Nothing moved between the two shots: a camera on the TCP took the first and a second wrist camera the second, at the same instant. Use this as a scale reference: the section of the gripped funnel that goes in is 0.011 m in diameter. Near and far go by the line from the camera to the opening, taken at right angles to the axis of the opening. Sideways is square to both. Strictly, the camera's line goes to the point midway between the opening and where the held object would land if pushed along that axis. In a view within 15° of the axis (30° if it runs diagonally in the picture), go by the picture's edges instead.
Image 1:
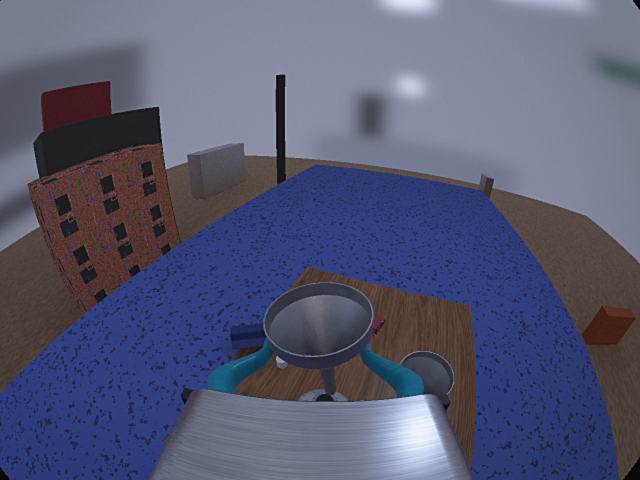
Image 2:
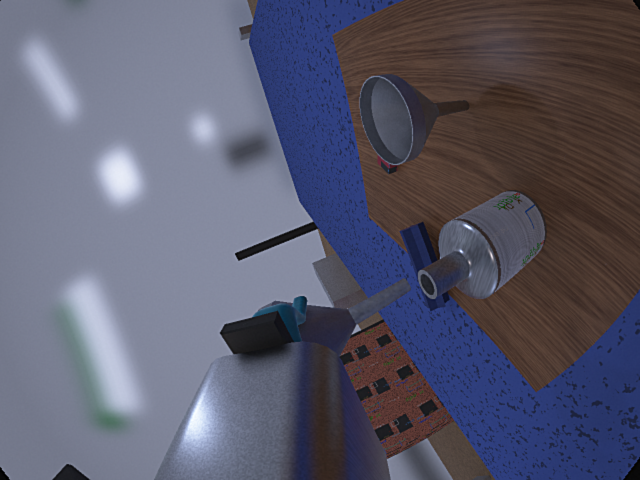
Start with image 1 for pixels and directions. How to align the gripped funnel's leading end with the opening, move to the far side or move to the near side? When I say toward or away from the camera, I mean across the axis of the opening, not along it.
near side
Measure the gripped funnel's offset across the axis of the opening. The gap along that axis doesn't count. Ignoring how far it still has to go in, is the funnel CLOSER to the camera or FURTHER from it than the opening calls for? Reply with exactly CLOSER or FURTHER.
FURTHER
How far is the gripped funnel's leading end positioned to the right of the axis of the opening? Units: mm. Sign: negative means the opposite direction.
3.2
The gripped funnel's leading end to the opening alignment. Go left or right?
left
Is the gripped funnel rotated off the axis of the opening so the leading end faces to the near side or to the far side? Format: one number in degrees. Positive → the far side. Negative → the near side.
-4
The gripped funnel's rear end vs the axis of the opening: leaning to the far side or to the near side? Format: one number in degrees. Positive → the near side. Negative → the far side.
-4
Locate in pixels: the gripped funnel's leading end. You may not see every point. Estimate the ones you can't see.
(330, 390)
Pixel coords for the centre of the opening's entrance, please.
(324, 401)
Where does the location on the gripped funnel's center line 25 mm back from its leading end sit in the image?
(327, 374)
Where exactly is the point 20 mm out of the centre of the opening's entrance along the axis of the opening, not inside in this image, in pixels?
(326, 391)
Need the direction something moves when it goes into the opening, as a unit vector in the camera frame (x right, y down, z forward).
[-0.02, 0.88, 0.47]
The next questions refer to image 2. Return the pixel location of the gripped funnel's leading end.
(407, 284)
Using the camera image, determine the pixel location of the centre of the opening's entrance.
(427, 284)
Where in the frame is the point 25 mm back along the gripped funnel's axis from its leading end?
(372, 305)
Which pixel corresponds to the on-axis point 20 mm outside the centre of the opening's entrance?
(400, 299)
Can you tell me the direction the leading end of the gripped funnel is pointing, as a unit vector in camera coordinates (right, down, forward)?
[0.87, -0.48, 0.02]
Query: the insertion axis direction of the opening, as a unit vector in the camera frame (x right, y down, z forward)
[0.92, -0.37, 0.13]
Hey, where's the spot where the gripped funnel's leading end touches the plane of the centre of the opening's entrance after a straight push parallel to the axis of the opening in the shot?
(421, 276)
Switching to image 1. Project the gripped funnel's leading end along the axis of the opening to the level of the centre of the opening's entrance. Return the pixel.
(329, 395)
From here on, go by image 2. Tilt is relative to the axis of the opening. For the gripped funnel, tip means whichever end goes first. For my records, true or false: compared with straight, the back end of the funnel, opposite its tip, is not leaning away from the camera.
False
